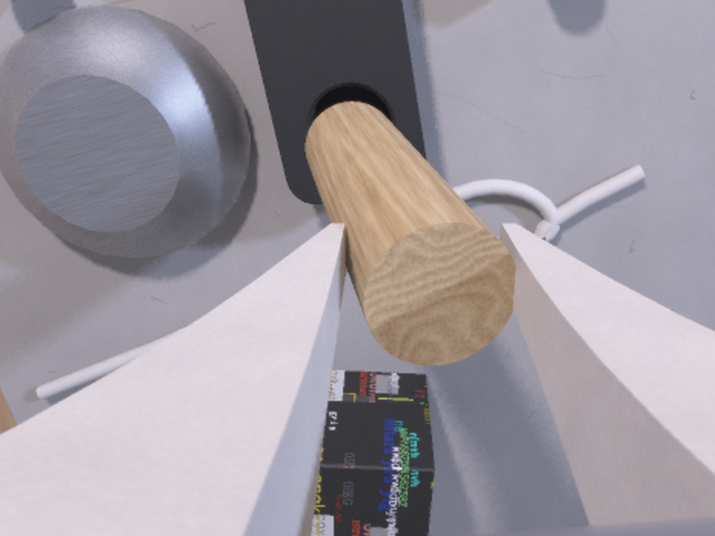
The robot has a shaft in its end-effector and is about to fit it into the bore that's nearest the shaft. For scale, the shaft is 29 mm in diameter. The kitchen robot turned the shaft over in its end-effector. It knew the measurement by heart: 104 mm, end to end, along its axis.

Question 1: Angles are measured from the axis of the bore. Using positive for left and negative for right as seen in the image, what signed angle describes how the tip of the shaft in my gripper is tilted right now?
11.9°
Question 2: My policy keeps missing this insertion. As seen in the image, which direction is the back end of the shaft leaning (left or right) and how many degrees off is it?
Right, 11.9 degrees
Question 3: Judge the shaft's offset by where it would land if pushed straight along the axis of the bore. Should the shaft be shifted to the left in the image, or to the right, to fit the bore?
It should be shifted to the left.
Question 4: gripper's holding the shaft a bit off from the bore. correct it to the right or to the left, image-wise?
to the left
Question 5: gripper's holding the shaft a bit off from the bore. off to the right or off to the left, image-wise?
to the right
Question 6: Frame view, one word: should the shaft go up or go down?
down
